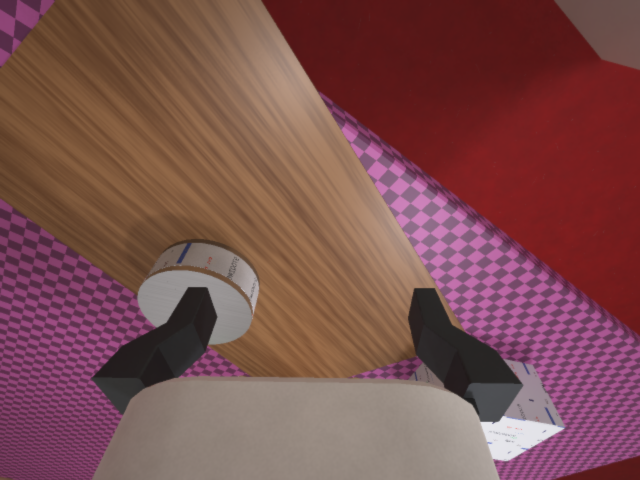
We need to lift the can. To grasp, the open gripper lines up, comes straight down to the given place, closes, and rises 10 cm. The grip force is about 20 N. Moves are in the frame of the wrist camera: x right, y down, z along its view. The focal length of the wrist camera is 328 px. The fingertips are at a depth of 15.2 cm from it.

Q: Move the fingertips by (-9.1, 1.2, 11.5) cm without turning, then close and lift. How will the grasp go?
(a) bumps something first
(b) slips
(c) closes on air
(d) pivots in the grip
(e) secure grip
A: e

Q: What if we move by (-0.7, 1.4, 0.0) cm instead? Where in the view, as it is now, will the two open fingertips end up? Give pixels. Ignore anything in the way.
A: (197, 333) and (394, 335)

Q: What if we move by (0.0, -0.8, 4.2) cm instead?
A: (236, 276) and (391, 277)

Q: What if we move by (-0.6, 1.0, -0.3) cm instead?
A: (198, 325) and (399, 327)

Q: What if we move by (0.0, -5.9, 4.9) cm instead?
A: (238, 193) and (388, 191)
